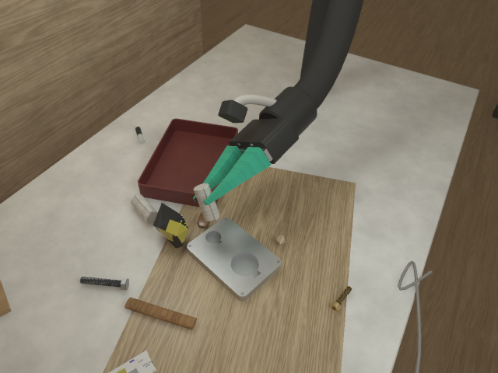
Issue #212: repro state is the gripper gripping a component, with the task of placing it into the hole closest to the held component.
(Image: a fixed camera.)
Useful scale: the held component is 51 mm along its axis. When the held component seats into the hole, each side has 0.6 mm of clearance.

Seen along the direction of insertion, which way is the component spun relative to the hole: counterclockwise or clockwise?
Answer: It's spun clockwise.
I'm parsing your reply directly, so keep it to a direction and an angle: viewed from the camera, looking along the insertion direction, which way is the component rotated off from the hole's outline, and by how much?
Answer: clockwise 6.4°
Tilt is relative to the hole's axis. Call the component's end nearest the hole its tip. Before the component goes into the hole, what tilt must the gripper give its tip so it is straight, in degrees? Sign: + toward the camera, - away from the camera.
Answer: -28.1°
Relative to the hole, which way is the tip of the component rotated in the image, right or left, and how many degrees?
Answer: Right, 16.5 degrees
